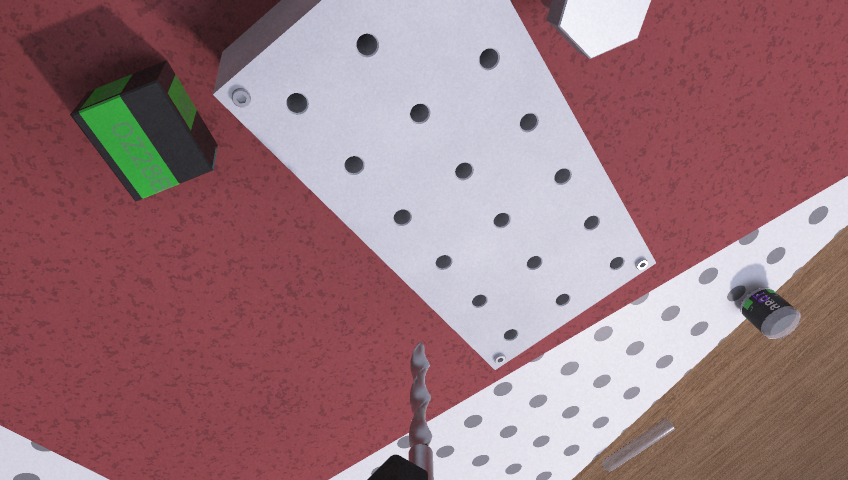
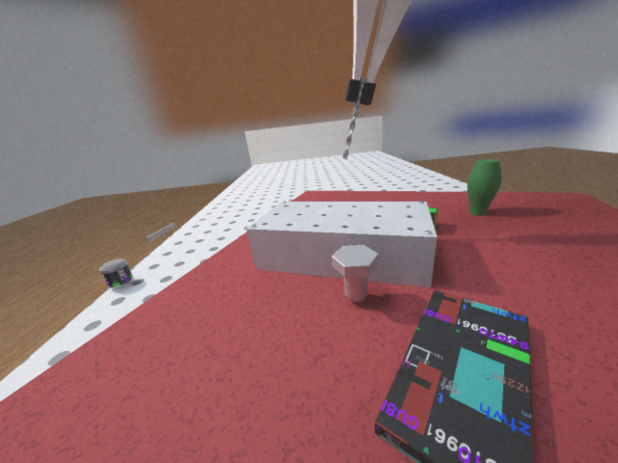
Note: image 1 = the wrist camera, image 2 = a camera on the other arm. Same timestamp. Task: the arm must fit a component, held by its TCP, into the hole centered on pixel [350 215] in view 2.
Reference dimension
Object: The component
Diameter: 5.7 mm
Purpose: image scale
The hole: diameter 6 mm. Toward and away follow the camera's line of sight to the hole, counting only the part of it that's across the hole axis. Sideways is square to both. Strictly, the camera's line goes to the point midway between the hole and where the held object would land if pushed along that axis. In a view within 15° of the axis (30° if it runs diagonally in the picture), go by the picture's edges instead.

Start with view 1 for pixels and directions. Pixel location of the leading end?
(420, 349)
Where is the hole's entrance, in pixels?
(464, 171)
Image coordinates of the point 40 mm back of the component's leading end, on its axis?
(420, 449)
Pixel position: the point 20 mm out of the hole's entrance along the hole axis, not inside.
(482, 199)
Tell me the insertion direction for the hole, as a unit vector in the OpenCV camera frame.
[-0.22, -0.55, 0.81]
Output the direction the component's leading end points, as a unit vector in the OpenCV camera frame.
[0.00, -0.42, 0.91]
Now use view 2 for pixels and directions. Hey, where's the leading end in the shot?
(344, 159)
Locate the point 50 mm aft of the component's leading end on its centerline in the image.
(356, 106)
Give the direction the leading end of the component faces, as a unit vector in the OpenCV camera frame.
[-0.17, 0.89, 0.41]
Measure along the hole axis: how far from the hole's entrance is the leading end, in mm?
47 mm
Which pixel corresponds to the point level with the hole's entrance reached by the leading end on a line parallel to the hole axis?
(346, 202)
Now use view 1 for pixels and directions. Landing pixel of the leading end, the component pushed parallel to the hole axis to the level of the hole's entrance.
(391, 260)
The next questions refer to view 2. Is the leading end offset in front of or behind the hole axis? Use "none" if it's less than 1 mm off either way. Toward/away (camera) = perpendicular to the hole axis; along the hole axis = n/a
behind
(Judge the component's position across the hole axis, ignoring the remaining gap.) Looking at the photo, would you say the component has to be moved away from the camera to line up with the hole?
No
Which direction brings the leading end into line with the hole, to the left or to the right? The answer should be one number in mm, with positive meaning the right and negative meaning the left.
4
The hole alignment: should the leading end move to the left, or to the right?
right
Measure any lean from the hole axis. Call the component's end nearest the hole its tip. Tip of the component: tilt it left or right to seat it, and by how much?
Right by 16°
